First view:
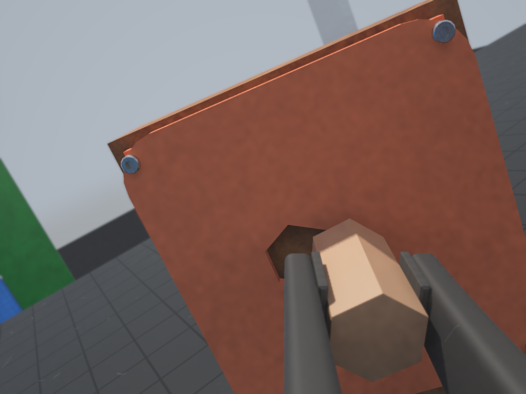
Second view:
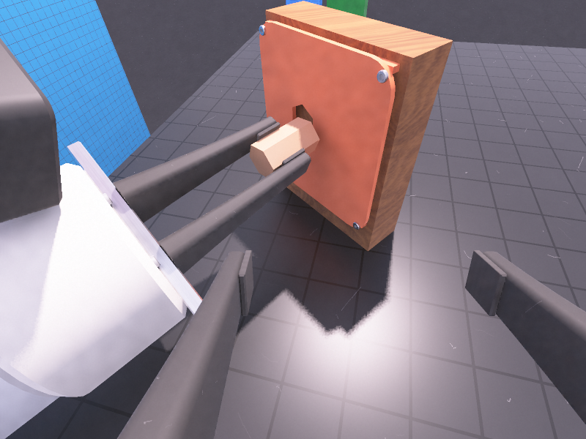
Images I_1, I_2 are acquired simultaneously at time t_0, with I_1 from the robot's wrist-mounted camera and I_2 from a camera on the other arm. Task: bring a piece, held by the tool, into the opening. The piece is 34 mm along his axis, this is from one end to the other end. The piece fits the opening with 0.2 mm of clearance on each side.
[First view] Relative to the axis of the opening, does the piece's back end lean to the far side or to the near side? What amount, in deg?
far side, 3°

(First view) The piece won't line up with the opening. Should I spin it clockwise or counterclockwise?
Spin it 23° counterclockwise.

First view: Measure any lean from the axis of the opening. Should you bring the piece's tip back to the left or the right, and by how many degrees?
The right, 4°

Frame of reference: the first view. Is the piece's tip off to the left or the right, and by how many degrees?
The left, 4°

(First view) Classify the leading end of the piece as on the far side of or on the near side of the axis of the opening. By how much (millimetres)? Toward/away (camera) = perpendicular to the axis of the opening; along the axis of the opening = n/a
near side, 3.1 mm

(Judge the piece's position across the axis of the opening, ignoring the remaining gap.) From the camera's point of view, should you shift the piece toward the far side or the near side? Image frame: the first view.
The far side
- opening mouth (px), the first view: (302, 257)
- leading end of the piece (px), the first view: (346, 254)
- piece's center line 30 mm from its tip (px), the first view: (372, 326)
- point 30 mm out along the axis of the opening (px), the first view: (302, 317)
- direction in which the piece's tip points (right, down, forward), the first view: [0.00, -0.37, 0.93]
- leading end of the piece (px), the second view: (306, 133)
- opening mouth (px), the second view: (302, 120)
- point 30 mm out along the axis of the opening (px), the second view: (262, 139)
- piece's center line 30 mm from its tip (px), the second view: (266, 159)
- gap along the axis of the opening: 7.6 mm
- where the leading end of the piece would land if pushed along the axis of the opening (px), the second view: (316, 129)
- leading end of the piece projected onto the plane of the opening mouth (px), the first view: (344, 242)
